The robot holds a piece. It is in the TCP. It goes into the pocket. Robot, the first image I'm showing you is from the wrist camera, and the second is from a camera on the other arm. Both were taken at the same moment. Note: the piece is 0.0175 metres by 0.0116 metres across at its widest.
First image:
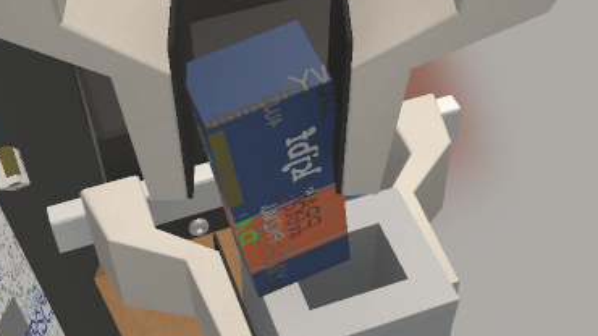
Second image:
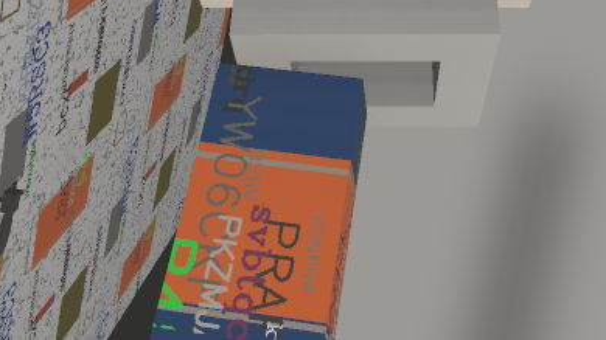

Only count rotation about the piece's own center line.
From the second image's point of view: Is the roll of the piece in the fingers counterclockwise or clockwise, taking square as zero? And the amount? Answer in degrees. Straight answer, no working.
counterclockwise, 20°
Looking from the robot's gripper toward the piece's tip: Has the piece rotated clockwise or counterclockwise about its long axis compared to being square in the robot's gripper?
counterclockwise
